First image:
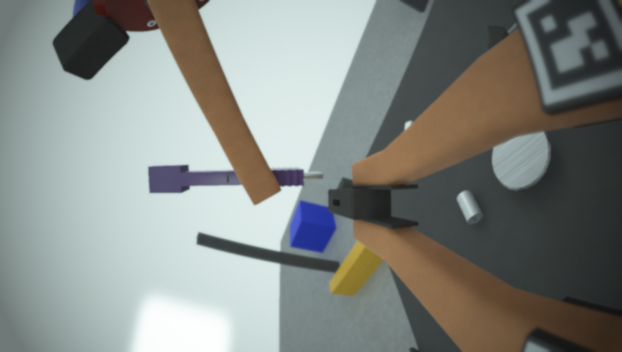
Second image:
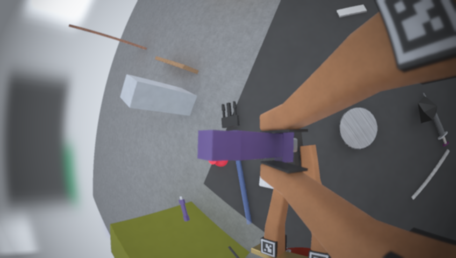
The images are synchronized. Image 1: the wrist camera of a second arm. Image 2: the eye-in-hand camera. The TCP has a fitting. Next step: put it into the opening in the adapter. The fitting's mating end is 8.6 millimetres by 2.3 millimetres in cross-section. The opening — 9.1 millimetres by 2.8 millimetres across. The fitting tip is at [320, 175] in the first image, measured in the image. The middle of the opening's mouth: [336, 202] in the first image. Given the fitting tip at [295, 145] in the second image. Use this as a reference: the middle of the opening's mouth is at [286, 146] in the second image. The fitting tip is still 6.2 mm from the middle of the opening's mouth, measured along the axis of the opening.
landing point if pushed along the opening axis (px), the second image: [300, 144]
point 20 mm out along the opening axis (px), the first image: [287, 204]
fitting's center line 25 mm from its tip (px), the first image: [257, 176]
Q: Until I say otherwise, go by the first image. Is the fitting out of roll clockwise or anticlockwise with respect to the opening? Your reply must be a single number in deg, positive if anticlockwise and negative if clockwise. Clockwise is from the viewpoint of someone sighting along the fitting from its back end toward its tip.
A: -7
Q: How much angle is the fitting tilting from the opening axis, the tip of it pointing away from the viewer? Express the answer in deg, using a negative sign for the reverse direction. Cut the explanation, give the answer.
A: -2
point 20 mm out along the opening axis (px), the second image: [269, 147]
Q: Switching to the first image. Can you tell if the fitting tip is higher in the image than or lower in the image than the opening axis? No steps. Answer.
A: higher
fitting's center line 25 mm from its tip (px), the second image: [273, 145]
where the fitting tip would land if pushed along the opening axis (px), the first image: [335, 175]
